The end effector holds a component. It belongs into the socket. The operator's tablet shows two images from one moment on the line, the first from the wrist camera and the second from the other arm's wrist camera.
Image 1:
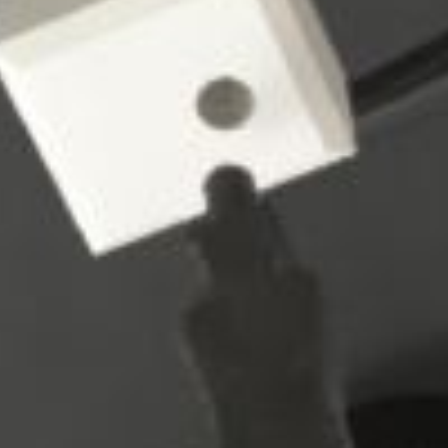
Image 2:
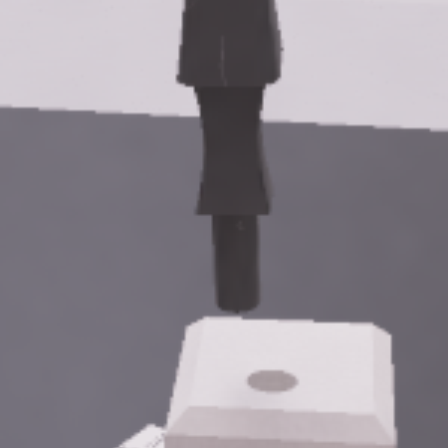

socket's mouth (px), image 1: [225, 104]
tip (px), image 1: [228, 185]
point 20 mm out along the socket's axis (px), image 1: [230, 211]
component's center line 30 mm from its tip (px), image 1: [268, 373]
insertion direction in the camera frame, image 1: [-0.01, -0.50, 0.87]
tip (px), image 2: [237, 302]
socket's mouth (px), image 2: [272, 380]
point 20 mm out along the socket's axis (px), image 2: [278, 191]
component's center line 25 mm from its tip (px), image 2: [230, 59]
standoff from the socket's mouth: 7.7 mm
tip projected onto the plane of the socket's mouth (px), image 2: [236, 373]
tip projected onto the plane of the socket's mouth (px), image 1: [226, 145]

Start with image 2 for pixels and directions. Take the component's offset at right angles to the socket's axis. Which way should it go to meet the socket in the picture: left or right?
Right

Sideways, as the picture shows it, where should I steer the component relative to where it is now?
Further right

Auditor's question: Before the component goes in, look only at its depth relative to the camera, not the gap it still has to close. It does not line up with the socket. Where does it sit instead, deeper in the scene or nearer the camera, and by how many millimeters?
Deeper in the scene, 1.6 mm

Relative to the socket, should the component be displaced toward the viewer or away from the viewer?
Toward the viewer

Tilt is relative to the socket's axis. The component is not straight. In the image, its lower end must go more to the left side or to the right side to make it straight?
left

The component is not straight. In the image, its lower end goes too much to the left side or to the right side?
right

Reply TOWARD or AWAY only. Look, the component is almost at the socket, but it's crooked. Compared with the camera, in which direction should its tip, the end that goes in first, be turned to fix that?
TOWARD
